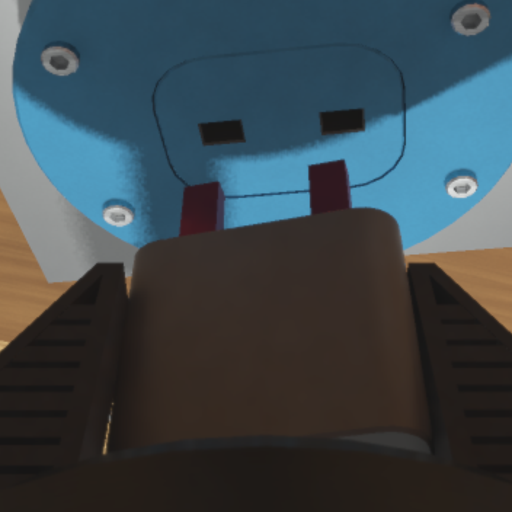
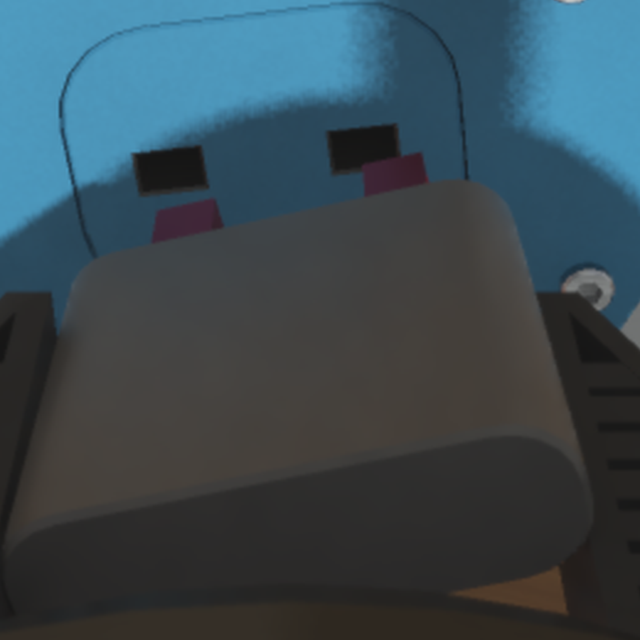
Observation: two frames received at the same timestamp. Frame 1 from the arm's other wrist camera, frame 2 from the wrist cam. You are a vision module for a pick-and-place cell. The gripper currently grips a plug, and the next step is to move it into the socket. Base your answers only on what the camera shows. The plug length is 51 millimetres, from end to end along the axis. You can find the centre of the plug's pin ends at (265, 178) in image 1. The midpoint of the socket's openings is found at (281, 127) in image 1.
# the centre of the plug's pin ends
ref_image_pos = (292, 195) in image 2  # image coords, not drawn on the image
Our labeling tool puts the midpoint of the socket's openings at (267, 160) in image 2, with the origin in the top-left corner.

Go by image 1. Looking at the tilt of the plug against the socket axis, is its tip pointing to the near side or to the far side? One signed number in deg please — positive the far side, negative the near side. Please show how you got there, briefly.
If it were straight, the plug would be seen about 47° from end-on
It's seen about 47° from end-on
Its rear end leans 47 - 47 = 0°
So: 0

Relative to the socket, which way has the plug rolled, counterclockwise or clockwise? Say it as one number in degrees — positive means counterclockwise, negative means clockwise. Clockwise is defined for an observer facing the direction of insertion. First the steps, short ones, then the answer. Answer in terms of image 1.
Across its tip, its midline runs from (187, 192) to (346, 164)
Matched to the socket, that would run from (185, 185) to (347, 171)
So it's rolled about 7° counterclockwise
So: 7

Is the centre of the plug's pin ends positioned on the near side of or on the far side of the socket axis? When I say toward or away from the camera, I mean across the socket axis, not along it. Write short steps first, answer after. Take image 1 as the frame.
Image 1: tip at (265, 178), socket at (281, 127)
Image 2: tip at (292, 195), socket at (267, 160)
Let g be the gap along the axis, d the offset away from image 1's camera, and s the offset to the right in image 1
s ≈ -2.9 mm
In image 1 it looks 8.8 mm out along the axis: 0.68 g + 0.73 d + 0.01 s = 8.8
In image 2 it looks 3.5 mm out along the axis: 0.47 g - 0.88 d + 0.05 s = 3.5
Solving: g = 11.1 mm, d = 1.8 mm
So: Far side

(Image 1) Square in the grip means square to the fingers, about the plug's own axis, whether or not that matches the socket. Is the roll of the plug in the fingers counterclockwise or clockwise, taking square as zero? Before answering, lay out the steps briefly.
Across its tip, its midline runs from (187, 192) to (346, 164)
Square in the fingers, that would run from (184, 178) to (347, 178)
So it's rolled about 14° counterclockwise
So: Counterclockwise
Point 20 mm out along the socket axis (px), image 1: (283, 211)
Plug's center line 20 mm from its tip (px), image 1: (265, 273)
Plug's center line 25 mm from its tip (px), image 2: (292, 337)
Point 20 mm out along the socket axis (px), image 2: (263, 256)
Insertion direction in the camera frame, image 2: [0.00, -0.39, 0.92]
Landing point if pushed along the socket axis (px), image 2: (292, 146)
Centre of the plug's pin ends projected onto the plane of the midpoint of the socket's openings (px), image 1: (265, 134)

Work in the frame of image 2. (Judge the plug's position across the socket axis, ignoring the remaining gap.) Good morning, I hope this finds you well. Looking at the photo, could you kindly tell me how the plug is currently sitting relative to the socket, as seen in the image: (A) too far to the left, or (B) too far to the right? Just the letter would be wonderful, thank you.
B

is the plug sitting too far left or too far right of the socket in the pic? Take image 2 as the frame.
too far right
